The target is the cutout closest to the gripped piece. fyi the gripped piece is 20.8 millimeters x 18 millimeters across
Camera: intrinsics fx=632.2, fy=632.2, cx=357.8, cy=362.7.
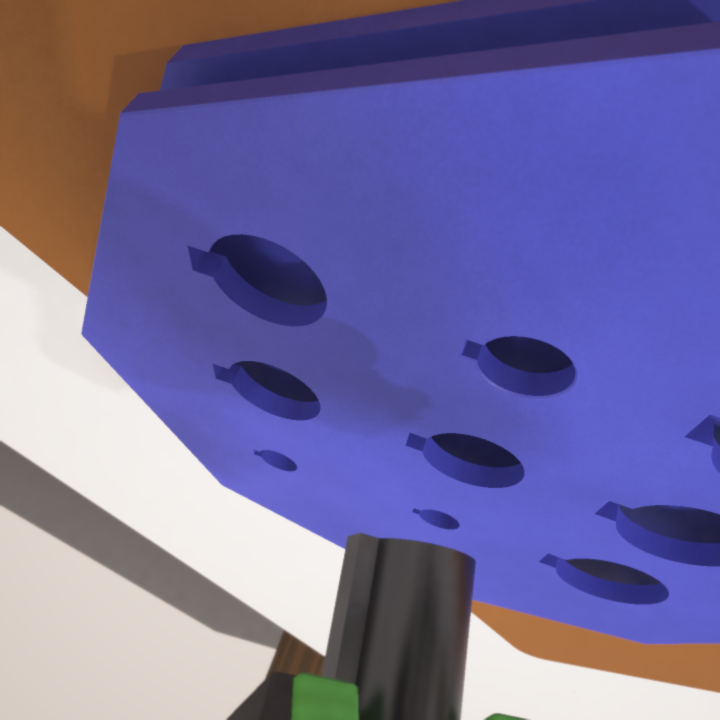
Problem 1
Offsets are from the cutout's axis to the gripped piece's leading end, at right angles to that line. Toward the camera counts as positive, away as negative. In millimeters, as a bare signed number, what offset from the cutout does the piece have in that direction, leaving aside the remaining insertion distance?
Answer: 1
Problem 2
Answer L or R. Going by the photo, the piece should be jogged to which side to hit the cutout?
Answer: R
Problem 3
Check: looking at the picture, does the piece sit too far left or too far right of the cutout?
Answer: Too far left
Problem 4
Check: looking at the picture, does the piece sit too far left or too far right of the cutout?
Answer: Too far left
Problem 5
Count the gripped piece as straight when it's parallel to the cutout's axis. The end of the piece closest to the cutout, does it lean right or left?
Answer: It leans left.
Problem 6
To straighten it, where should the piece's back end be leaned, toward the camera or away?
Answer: It should be leaned toward the camera.
